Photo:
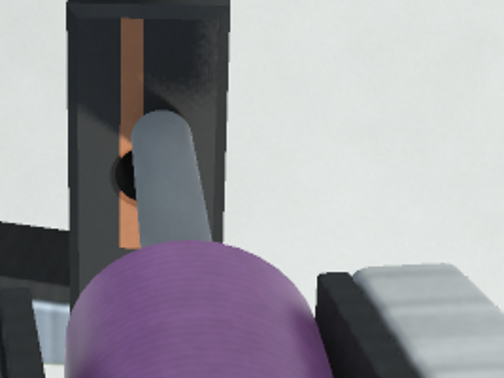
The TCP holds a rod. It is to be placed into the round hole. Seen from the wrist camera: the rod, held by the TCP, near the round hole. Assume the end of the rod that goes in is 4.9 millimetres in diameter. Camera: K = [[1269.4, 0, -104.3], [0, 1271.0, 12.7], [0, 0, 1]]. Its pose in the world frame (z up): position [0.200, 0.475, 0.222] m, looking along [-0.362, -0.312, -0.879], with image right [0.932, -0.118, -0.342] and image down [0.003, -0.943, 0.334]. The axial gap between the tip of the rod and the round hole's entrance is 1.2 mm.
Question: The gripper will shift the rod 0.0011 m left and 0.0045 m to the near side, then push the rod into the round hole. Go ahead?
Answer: No. That move goes the wrong way. Swing the rod's rear end 4 degrees left, pivoting on its tip. Shift the rod 0.0011 m left and 0.0045 m to the far side. Then slide it straight in.
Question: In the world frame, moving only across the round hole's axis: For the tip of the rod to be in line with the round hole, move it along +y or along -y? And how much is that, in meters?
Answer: -y, 0.0043 m
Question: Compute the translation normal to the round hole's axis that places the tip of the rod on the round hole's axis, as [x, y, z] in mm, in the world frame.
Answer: [-1.6, -4.3, 0.3]
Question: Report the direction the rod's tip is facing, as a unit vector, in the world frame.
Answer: [-0.21, 0.00, -0.98]
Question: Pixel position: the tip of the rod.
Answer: [161, 136]
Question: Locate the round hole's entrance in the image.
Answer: [145, 177]
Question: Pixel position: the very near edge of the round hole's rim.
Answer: [146, 149]
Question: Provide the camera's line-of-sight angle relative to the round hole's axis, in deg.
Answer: 26 degrees
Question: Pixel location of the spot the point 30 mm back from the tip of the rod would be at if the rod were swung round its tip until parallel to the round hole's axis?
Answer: [152, 337]
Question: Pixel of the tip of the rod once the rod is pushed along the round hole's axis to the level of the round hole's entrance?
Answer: [161, 130]
